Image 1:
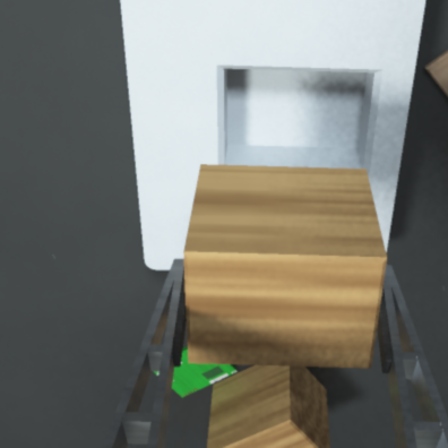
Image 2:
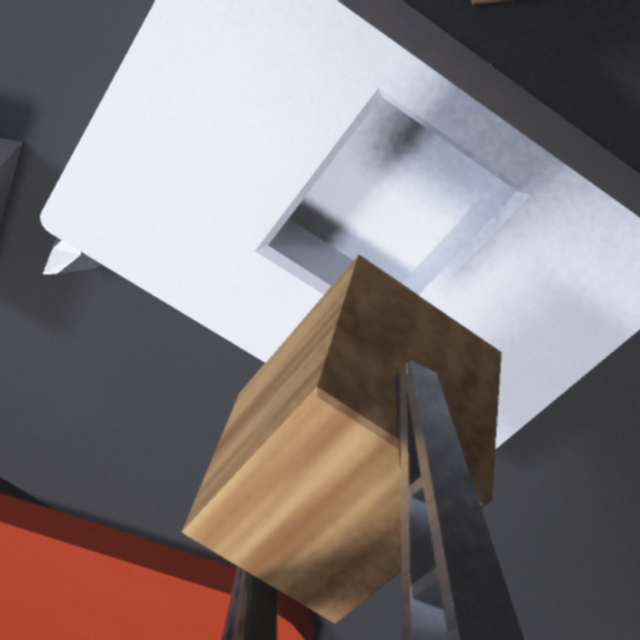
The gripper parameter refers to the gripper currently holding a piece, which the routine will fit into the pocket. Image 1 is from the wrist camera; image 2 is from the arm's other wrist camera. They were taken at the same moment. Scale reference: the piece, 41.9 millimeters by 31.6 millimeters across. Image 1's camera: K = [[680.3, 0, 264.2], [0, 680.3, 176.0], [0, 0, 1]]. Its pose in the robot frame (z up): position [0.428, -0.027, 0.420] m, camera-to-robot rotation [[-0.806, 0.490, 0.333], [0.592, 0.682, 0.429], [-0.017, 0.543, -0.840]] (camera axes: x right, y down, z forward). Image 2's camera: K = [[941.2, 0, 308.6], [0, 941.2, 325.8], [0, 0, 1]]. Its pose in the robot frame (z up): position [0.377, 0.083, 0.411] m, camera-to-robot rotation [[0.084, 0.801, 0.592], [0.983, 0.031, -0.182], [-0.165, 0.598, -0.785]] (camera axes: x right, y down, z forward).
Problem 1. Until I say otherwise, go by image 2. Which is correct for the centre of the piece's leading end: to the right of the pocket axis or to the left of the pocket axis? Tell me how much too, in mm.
1.3 mm right
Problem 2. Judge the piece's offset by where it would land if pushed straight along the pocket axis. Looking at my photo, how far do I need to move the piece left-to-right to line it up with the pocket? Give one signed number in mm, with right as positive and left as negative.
-1.3 mm
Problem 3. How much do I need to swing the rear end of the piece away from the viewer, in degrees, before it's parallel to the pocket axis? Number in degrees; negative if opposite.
1
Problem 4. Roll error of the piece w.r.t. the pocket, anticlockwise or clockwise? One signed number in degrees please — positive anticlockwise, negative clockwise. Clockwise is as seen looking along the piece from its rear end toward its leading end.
0
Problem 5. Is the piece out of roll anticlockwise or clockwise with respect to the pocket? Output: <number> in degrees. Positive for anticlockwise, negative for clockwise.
0
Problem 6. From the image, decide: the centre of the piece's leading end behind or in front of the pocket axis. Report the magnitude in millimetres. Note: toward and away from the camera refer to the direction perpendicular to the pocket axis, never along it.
6.1 mm behind
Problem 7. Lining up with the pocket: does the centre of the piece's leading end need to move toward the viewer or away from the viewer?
toward
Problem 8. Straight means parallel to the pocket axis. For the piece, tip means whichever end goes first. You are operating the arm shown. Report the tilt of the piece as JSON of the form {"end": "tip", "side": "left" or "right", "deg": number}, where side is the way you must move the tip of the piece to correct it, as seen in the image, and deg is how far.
{"end": "tip", "side": "left", "deg": 2}
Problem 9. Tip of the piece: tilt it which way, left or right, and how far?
2° to the left
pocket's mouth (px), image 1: (296, 125)
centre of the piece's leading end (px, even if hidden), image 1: (281, 216)
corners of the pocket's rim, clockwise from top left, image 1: (223, 71), (375, 75), (363, 174), (224, 170)
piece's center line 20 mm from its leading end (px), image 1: (281, 263)
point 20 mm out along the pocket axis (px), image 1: (297, 158)
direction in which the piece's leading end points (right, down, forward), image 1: [0.01, -0.50, 0.86]
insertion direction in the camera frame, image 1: [0.02, -0.54, 0.84]
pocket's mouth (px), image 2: (385, 224)
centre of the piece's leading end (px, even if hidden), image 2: (364, 371)
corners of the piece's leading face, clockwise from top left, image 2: (360, 257), (495, 349), (367, 467), (246, 390)
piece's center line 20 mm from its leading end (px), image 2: (346, 441)
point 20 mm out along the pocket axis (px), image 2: (376, 274)
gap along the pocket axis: 43.7 mm
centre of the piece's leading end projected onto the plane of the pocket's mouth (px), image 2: (387, 248)
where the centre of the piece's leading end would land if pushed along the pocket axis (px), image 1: (280, 135)
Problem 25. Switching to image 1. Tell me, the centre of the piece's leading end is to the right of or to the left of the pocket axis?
left
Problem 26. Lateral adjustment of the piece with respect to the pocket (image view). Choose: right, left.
Right
